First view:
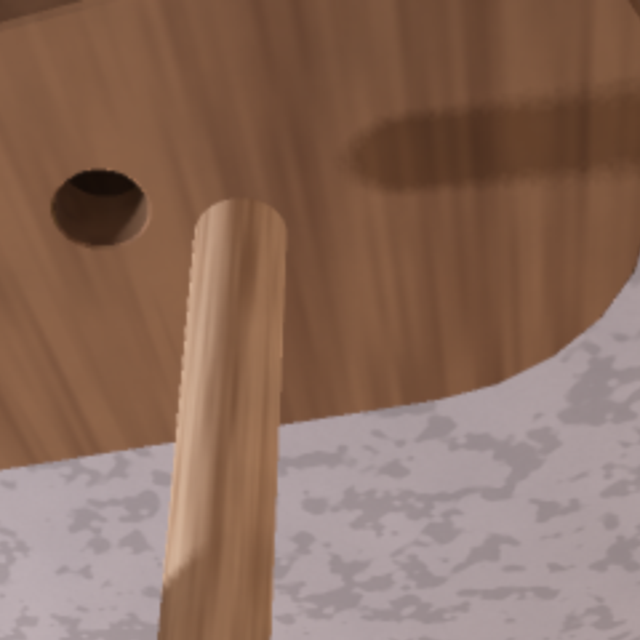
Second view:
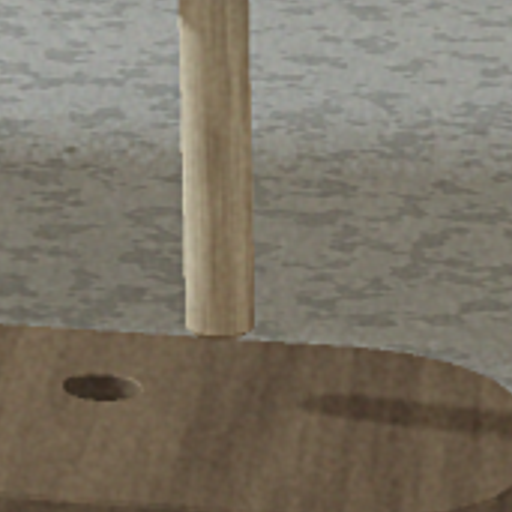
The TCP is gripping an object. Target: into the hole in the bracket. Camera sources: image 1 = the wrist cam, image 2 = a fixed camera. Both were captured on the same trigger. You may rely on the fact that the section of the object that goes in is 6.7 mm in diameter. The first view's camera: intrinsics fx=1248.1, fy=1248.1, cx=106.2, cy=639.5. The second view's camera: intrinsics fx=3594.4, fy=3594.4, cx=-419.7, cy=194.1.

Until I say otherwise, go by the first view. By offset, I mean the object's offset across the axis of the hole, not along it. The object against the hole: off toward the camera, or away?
toward the camera
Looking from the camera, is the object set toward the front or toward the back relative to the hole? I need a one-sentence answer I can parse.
It is set toward the front.
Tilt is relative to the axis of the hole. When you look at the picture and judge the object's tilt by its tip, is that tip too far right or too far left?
The tip is too far right.
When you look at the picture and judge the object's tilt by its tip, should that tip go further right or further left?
The tip should go further left.
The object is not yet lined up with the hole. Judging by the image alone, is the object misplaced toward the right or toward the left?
Toward the right
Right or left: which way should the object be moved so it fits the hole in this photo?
left
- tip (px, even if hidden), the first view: (240, 229)
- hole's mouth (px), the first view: (100, 210)
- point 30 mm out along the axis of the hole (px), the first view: (81, 519)
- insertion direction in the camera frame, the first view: [0.04, -0.86, 0.51]
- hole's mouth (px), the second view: (102, 386)
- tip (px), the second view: (220, 330)
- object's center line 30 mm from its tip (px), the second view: (214, 34)
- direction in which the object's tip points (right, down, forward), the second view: [0.07, 0.96, 0.27]
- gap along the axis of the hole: 6 mm
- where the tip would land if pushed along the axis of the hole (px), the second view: (218, 391)
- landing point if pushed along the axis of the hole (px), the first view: (239, 171)
